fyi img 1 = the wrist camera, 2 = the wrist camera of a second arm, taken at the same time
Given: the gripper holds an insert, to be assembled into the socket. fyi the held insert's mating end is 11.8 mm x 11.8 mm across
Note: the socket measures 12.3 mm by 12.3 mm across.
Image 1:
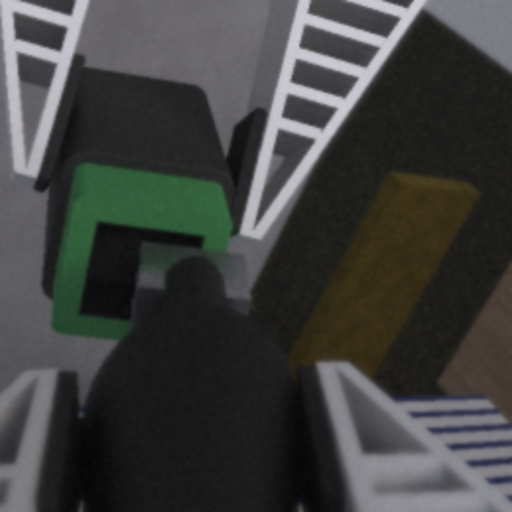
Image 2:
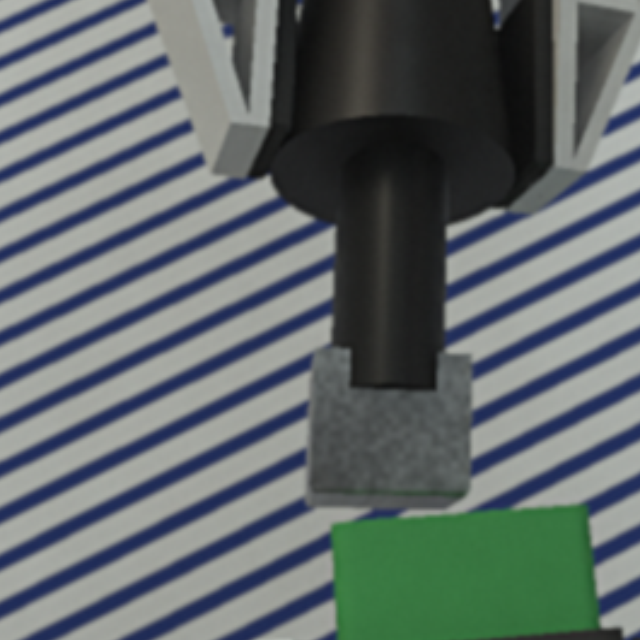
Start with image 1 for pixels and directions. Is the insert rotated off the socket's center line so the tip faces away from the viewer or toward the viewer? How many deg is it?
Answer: away, 3.5 degrees
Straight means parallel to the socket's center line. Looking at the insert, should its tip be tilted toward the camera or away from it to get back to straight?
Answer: toward
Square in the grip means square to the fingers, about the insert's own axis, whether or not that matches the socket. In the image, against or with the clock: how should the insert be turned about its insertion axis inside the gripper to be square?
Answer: against the clock
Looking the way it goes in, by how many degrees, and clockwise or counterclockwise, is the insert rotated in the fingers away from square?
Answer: It's rotated 9.6° clockwise away from square.
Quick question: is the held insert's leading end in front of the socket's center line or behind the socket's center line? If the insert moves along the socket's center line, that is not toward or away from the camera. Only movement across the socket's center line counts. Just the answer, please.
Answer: behind
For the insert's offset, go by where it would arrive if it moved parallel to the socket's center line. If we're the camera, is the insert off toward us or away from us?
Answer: away from us
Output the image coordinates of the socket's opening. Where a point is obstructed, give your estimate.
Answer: (141, 275)
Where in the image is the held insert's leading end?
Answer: (185, 290)
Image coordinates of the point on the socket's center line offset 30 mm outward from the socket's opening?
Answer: (158, 453)
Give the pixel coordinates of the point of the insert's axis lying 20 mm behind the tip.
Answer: (188, 394)
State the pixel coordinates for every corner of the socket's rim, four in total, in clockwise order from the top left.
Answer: (98, 222), (203, 237), (181, 326), (80, 313)
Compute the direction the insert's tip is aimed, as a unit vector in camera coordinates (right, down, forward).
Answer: [-0.02, -0.32, 0.95]
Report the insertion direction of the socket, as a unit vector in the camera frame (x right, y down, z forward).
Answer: [-0.10, -0.37, 0.92]
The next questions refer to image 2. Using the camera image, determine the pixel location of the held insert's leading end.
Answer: (383, 502)
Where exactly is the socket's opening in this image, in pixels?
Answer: (451, 527)
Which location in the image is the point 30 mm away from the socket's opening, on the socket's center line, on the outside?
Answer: (422, 169)
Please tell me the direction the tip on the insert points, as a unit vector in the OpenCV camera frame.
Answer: [-0.01, 0.97, -0.23]
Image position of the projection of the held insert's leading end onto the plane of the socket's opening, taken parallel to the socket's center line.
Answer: (385, 532)
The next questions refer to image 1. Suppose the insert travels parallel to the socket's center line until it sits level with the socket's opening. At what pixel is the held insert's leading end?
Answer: (183, 280)
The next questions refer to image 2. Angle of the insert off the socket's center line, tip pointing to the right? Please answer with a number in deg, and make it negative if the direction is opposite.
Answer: -5.3
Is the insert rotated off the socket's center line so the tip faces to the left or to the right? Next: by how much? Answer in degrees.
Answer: left, 5.3 degrees
